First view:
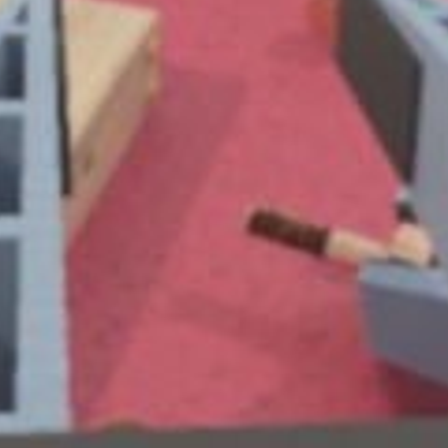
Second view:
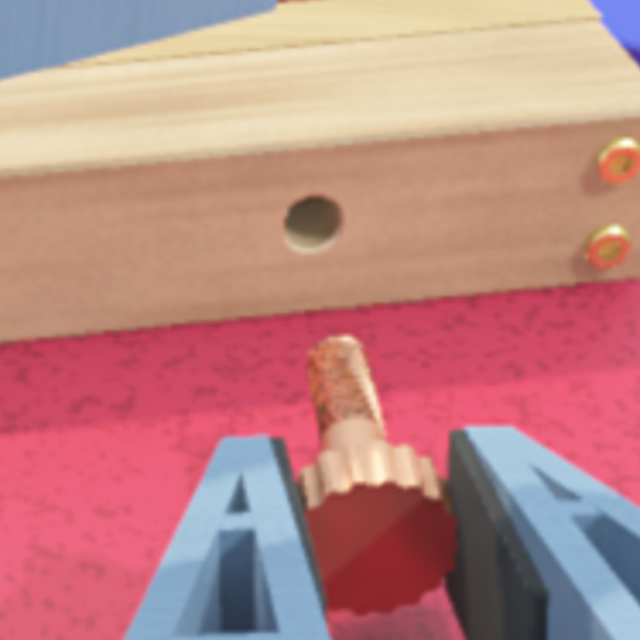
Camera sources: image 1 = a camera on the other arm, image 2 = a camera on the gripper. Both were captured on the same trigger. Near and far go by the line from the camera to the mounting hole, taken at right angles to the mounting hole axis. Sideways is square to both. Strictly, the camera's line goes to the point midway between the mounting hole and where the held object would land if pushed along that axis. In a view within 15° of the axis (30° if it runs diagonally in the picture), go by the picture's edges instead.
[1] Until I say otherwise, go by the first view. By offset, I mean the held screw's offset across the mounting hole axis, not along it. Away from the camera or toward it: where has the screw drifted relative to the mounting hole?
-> Toward it
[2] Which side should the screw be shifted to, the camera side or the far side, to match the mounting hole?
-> The far side, 4 mm.
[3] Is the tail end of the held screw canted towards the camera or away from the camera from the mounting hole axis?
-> towards
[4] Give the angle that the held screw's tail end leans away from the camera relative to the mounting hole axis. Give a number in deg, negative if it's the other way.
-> -5
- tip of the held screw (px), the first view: (250, 217)
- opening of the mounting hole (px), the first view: (88, 167)
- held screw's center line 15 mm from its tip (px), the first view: (337, 247)
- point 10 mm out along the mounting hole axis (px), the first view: (141, 181)
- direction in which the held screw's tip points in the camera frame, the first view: [-0.87, -0.27, 0.42]
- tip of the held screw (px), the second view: (336, 361)
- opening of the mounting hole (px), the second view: (312, 224)
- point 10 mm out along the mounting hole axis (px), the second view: (332, 269)
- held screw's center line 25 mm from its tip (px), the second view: (368, 520)
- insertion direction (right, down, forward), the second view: [-0.13, -0.61, 0.79]
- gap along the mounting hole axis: 30 mm
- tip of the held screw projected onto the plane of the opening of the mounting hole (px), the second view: (275, 213)
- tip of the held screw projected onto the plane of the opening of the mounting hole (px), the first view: (79, 174)
